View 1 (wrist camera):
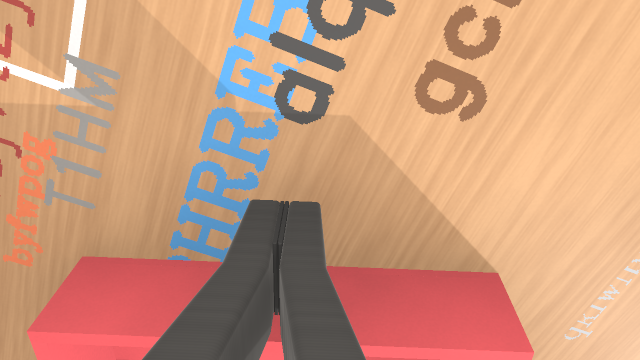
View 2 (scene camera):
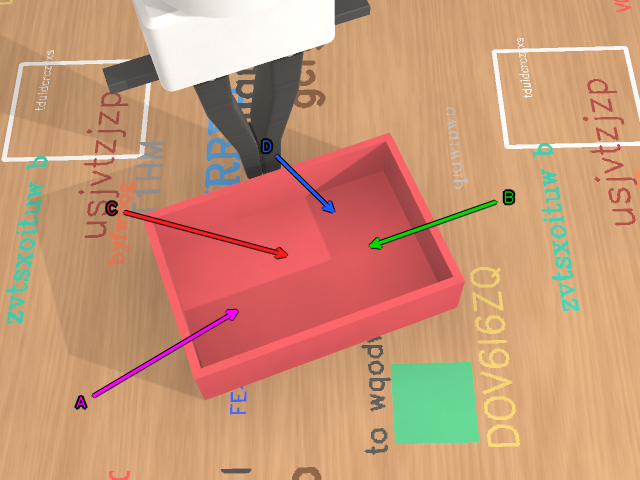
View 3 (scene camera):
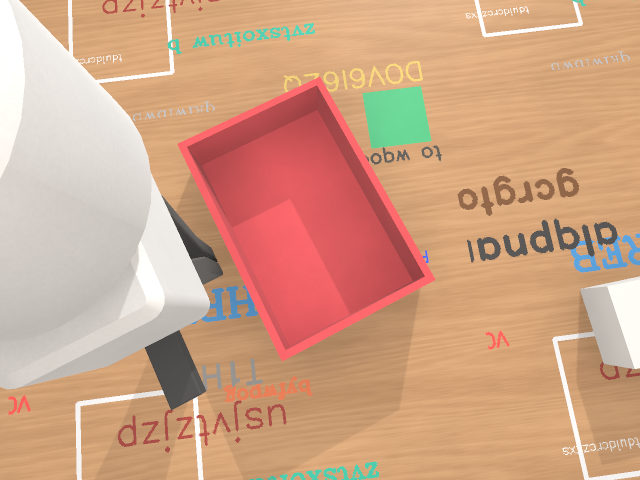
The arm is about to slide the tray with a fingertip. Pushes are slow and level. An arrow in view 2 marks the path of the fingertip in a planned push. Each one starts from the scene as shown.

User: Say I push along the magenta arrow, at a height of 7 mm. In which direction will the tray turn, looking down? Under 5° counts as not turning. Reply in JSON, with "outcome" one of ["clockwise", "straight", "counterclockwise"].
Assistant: {"outcome": "straight"}

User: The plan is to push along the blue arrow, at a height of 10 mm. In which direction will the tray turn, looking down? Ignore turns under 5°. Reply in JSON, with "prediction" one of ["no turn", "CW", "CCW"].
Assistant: {"prediction": "CW"}
